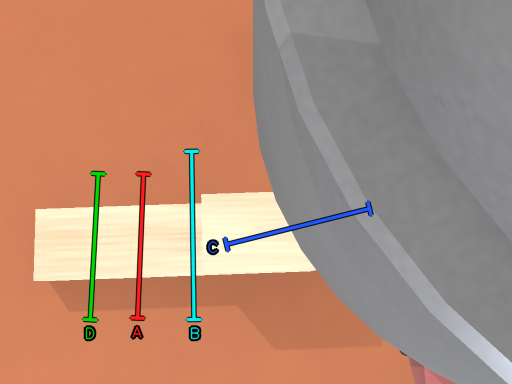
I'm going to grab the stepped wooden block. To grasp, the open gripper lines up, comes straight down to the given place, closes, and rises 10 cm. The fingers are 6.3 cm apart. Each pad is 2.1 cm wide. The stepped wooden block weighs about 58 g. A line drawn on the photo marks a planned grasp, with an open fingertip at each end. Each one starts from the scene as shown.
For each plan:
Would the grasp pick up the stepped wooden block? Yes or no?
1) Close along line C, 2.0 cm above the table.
No
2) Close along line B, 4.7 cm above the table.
No
